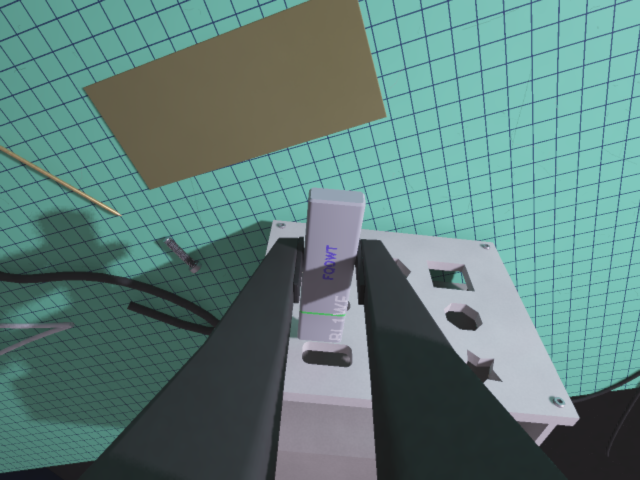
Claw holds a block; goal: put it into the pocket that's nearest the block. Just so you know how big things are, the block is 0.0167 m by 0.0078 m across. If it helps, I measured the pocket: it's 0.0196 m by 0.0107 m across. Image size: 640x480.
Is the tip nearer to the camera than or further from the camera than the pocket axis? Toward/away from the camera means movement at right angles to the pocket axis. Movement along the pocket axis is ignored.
Further
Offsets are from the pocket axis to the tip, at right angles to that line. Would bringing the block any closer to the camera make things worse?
No
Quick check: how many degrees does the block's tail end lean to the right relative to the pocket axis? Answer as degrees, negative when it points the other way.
-1
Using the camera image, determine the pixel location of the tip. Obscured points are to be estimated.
(319, 334)
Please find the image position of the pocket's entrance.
(327, 354)
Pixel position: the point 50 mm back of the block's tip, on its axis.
(332, 229)
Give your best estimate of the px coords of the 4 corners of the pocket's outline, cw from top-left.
(303, 340), (351, 345), (352, 368), (301, 363)
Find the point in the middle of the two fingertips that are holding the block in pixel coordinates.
(329, 245)
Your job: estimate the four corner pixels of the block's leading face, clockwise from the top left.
(300, 326), (339, 329), (339, 342), (298, 339)
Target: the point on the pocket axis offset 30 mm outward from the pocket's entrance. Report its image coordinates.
(337, 299)
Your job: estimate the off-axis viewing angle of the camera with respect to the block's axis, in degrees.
40°
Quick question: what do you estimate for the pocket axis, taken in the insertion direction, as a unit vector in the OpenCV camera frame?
[-0.10, 0.79, 0.60]
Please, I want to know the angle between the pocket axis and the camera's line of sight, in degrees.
38°
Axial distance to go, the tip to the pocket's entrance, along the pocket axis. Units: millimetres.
8.0 mm
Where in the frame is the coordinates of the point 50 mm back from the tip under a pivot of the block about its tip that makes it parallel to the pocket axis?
(335, 228)
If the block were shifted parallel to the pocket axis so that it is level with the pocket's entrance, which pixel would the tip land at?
(317, 347)
